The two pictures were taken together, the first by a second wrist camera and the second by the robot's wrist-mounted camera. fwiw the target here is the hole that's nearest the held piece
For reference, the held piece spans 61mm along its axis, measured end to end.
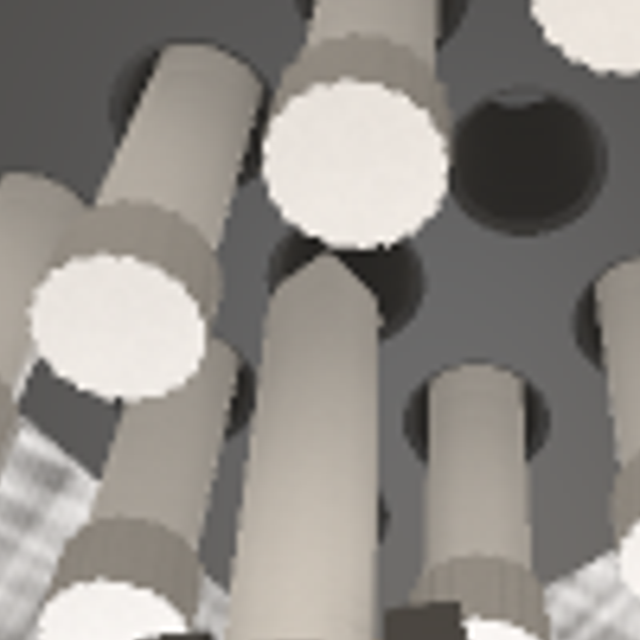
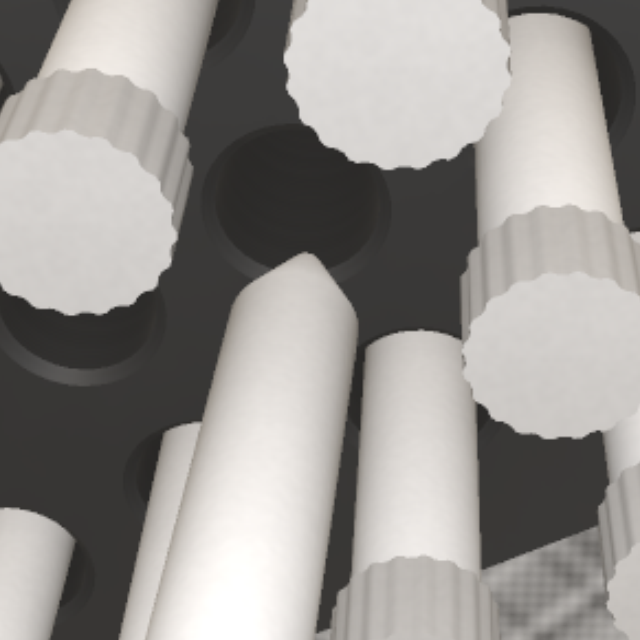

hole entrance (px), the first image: [346, 281]
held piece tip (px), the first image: [327, 265]
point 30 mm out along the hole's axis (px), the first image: [319, 480]
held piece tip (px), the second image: [306, 266]
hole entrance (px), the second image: [296, 209]
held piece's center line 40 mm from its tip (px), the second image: [235, 617]
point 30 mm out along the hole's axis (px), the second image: [264, 443]
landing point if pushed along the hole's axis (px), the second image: [308, 248]
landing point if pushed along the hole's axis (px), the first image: [329, 250]
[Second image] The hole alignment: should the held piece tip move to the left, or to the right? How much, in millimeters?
left, 1.3 mm
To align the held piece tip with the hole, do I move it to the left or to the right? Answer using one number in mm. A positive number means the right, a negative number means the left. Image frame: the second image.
-1.3
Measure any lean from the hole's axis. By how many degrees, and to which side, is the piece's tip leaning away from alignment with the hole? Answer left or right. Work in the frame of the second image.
2 degrees, right
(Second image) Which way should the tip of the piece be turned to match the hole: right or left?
Left
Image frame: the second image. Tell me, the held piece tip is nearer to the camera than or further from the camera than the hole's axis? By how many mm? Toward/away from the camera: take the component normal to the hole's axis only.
further, 3.4 mm
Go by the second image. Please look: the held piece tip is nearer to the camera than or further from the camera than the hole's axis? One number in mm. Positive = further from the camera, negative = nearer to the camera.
3.4
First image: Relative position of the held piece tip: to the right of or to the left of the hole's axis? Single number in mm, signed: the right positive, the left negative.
-1.9
